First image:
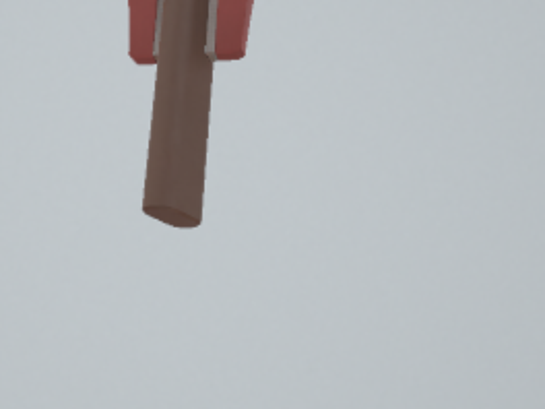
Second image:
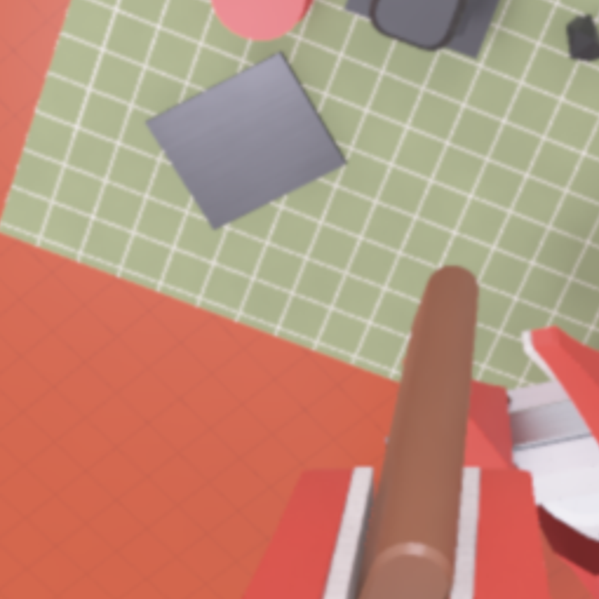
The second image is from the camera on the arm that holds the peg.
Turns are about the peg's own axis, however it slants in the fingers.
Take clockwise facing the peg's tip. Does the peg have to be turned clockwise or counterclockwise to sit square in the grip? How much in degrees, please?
clockwise, 19.8°
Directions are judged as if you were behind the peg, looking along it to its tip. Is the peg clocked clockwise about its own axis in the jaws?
yes
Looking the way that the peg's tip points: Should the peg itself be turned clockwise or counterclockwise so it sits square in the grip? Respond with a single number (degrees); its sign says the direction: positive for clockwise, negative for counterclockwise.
-19.8
